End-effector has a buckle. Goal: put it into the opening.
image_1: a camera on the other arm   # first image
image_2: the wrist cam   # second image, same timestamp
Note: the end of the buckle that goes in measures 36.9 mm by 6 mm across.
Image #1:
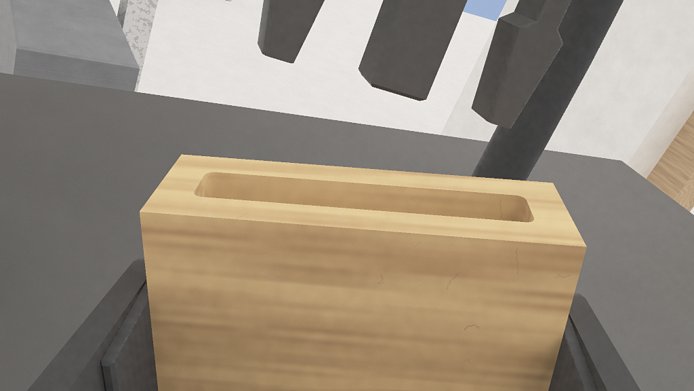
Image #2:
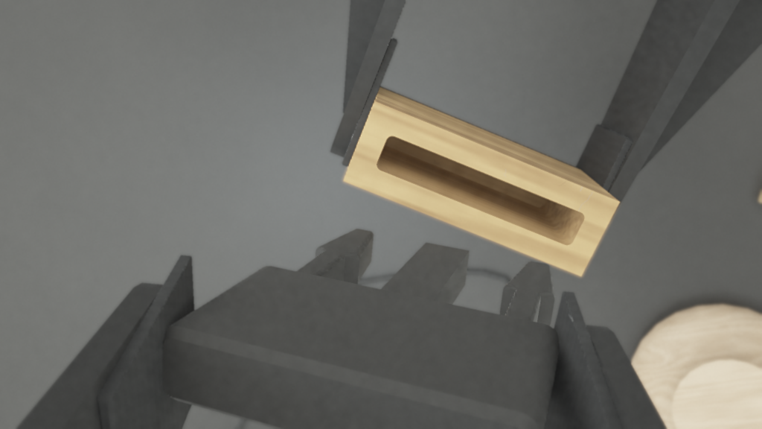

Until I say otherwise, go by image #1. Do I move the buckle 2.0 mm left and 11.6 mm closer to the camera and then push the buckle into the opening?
Not yet. Tilt the buckle's tail end 16° left and 6° closer to the camera, pivoting on its leading end. Roll it 17° clockwise, as seen from its tail end. Then make that move, and push it straight in.

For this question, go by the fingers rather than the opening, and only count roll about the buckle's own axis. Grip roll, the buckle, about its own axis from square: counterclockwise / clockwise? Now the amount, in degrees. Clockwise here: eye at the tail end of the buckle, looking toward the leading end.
0°
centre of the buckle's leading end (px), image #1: (390, 87)
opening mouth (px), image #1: (363, 196)
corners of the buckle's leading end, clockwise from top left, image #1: (256, 41), (492, 114), (512, 129), (262, 55)
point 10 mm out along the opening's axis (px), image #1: (370, 111)
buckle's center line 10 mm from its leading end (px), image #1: (421, 7)
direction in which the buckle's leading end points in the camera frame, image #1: [-0.34, 0.87, 0.36]
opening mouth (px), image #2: (481, 191)
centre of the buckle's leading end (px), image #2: (446, 262)
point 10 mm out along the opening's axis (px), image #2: (488, 206)
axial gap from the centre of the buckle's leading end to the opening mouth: 9.2 mm
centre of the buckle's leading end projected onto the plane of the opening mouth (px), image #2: (443, 245)
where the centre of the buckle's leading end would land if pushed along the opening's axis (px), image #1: (383, 156)

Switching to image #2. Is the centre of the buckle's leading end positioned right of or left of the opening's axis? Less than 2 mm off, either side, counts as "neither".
left

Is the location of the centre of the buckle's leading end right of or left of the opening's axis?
left

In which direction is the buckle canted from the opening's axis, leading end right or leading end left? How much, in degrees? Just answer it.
16° right
